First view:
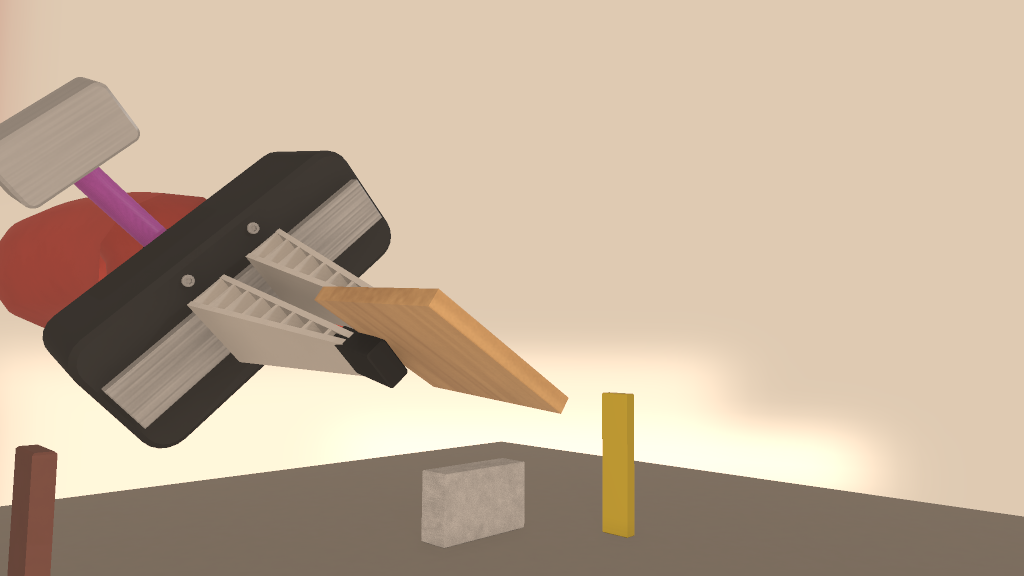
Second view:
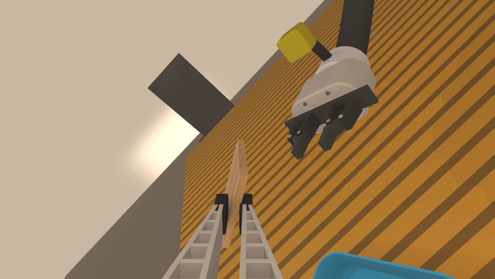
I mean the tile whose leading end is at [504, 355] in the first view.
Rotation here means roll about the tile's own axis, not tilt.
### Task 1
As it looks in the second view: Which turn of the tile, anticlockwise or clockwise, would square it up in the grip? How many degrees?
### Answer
anticlockwise, 13.5°
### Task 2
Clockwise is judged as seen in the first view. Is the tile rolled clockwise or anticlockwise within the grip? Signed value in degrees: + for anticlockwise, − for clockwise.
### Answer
13.5
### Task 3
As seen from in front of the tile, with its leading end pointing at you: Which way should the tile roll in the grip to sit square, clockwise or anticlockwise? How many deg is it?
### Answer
clockwise, 13.5°
